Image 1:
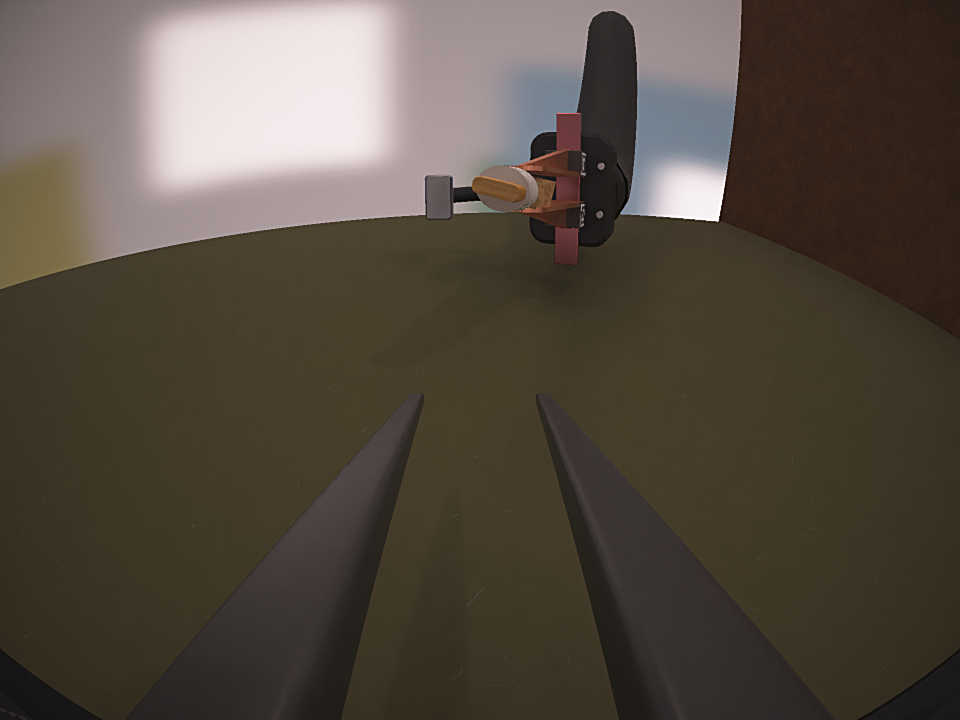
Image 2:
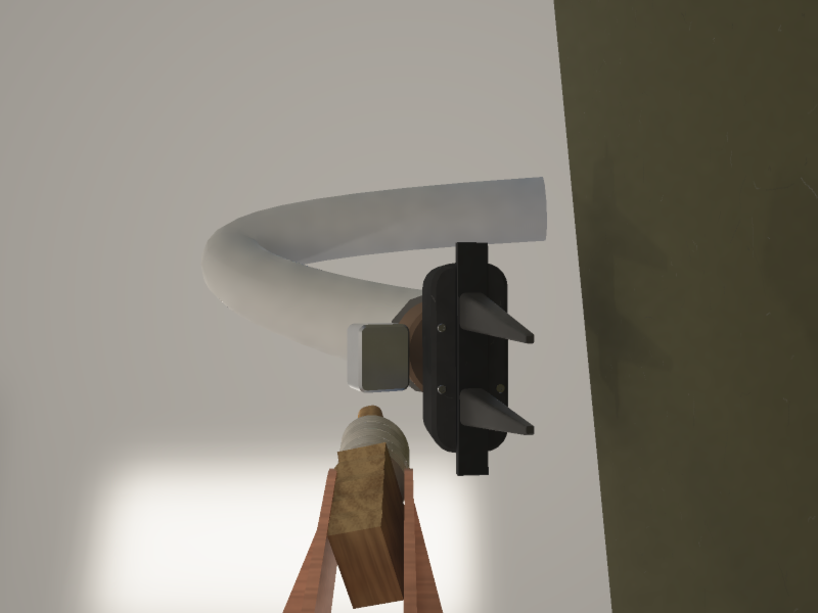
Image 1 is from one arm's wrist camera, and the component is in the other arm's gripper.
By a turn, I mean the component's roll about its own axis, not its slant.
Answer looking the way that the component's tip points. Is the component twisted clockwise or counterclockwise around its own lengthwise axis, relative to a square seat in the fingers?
Counterclockwise
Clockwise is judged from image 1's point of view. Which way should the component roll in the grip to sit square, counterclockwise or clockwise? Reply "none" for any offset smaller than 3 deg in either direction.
Counterclockwise
